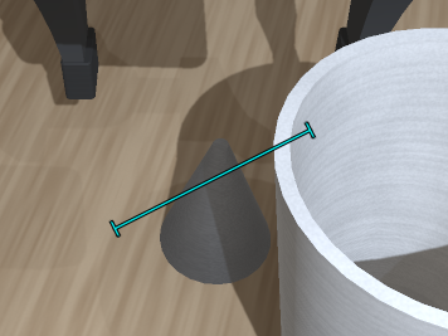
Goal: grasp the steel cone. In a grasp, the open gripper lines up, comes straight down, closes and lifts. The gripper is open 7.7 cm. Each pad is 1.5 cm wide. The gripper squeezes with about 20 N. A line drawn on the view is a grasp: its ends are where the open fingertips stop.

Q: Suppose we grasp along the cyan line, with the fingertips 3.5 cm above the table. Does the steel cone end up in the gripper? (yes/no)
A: yes
